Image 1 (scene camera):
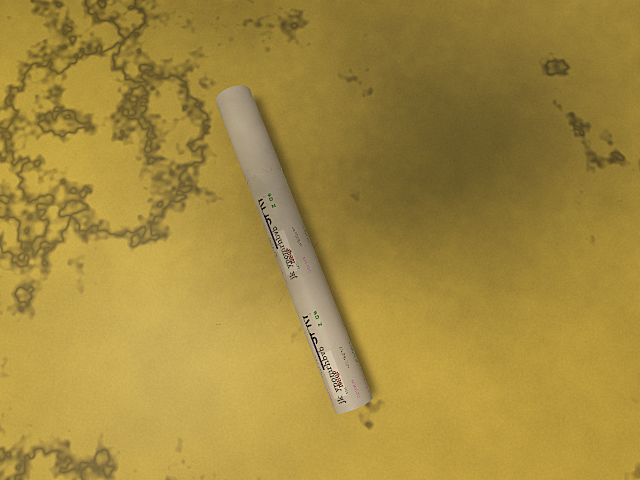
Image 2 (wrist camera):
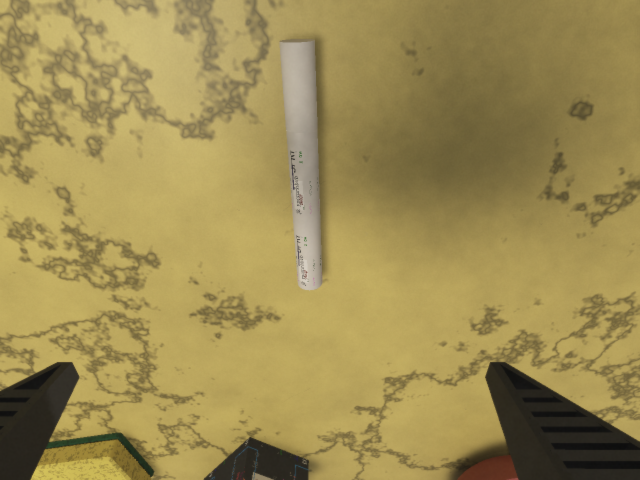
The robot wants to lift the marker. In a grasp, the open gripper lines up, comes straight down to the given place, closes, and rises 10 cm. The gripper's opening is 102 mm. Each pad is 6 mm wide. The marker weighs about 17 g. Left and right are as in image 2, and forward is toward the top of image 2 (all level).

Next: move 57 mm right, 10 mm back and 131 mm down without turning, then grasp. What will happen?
A finger hits the marker on the way in.

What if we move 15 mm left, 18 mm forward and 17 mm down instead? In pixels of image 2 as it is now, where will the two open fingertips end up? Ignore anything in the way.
(33, 271) and (423, 270)

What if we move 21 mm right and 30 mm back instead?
(183, 439) and (536, 439)
